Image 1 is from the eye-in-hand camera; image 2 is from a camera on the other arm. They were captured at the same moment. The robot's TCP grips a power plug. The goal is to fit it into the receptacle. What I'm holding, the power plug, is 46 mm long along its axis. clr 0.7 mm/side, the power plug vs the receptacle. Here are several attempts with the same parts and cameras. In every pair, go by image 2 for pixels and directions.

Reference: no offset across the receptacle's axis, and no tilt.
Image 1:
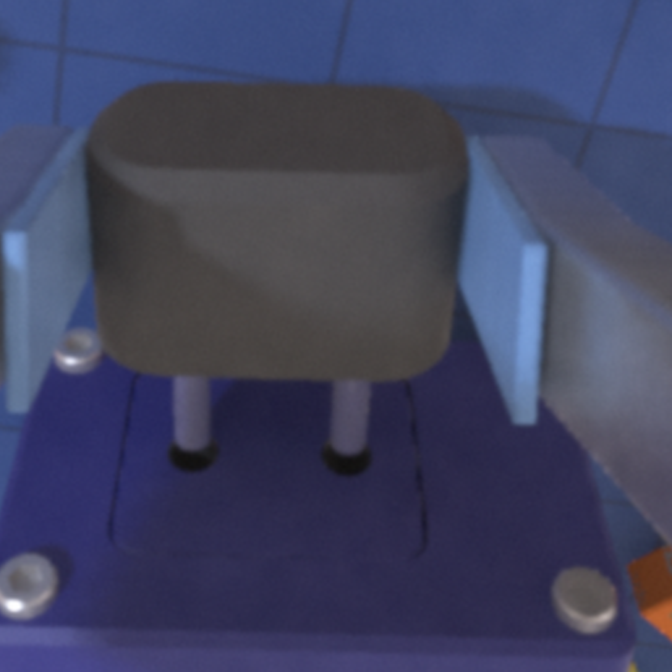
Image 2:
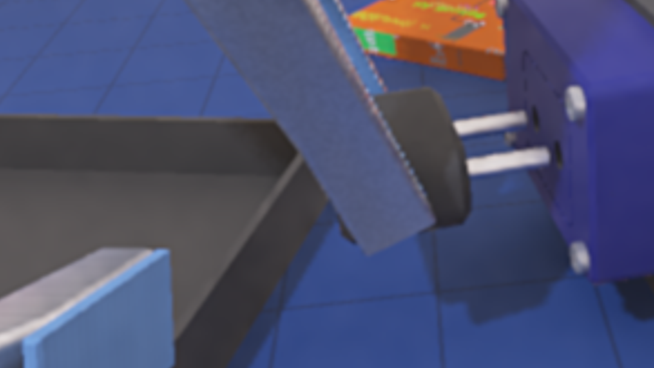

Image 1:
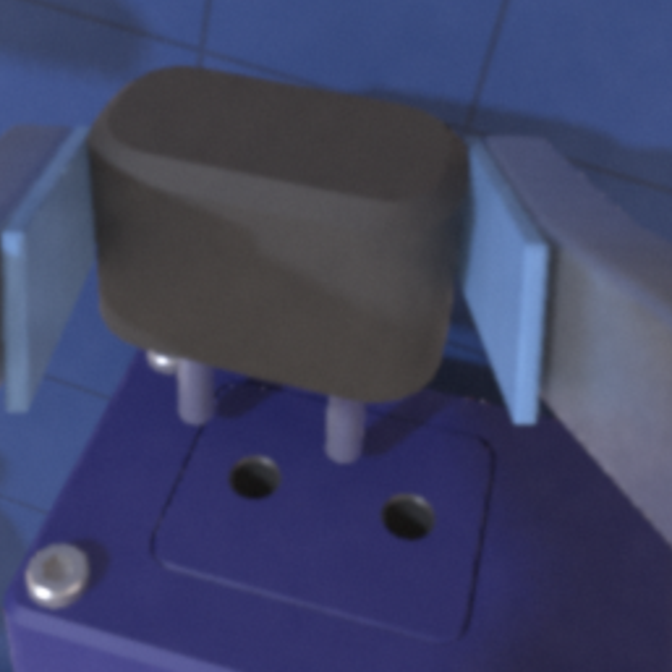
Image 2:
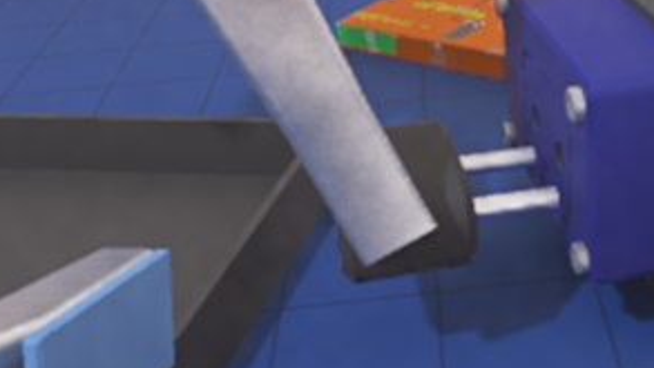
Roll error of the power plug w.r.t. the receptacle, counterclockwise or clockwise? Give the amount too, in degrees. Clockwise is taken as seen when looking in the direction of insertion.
0.3° clockwise

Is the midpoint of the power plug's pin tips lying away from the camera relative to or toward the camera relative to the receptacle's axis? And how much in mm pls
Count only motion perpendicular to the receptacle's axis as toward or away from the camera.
6 mm toward

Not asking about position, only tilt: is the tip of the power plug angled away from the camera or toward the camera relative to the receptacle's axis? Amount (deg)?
0.2° away

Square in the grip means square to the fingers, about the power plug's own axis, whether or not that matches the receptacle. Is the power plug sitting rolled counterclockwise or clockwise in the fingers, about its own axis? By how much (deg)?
15.8° clockwise

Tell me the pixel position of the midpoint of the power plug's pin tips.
[545, 175]

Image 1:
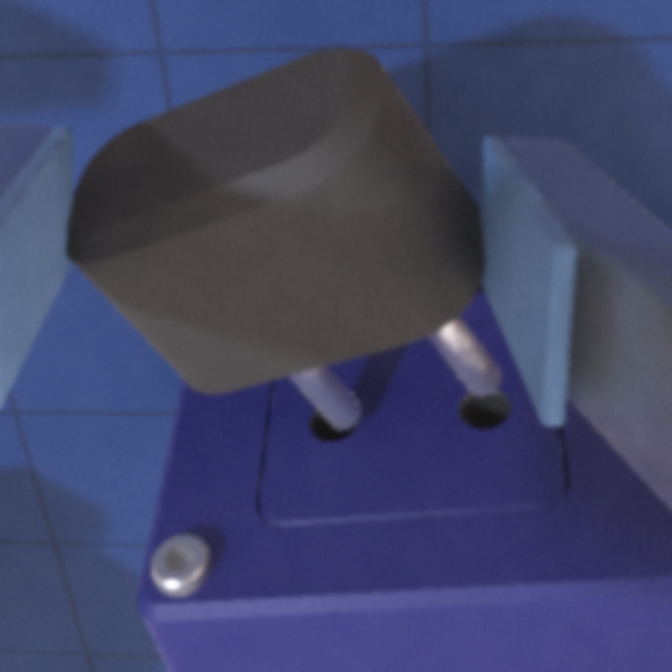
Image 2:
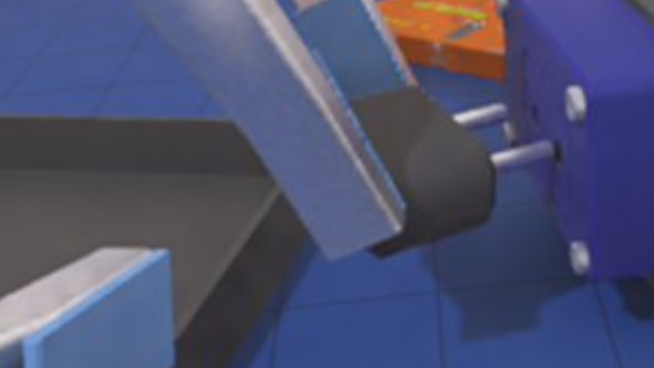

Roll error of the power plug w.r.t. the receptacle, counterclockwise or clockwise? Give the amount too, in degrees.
5.2° clockwise

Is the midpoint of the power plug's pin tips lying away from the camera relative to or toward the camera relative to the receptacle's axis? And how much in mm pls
1 mm away

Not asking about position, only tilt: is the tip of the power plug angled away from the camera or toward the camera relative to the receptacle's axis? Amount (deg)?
18.0° away

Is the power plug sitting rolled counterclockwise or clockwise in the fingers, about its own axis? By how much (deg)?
8.9° clockwise

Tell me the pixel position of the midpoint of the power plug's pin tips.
[526, 130]
